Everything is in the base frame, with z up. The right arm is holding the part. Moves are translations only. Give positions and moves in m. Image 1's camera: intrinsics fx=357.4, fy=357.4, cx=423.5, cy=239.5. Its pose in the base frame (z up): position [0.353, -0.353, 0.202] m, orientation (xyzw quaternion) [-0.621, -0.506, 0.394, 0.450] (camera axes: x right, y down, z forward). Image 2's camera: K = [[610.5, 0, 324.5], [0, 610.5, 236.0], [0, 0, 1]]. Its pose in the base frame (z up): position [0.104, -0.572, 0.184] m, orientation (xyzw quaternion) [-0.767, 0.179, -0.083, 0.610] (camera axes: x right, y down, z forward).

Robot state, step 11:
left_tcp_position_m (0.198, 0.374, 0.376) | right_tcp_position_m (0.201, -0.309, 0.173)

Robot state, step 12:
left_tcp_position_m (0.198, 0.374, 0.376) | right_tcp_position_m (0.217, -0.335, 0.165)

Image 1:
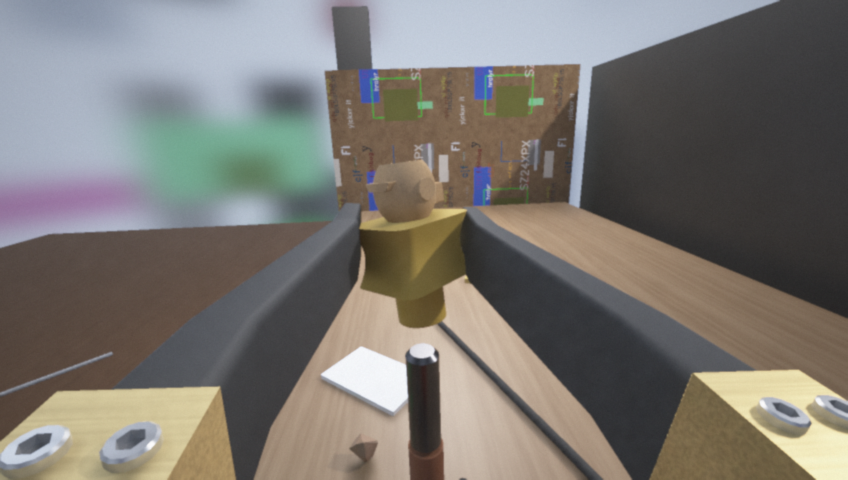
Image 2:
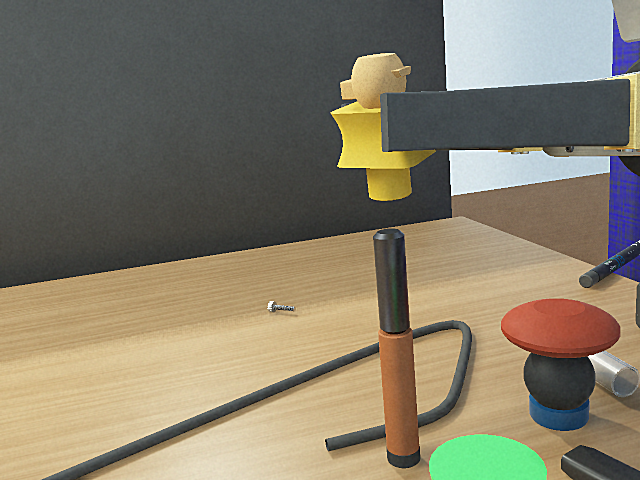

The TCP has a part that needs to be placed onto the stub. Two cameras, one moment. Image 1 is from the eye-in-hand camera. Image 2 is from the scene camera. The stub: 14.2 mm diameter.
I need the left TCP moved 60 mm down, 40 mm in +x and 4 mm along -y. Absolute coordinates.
(0.238, 0.370, 0.316)

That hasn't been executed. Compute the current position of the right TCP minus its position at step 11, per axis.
(0.016, -0.026, -0.008)
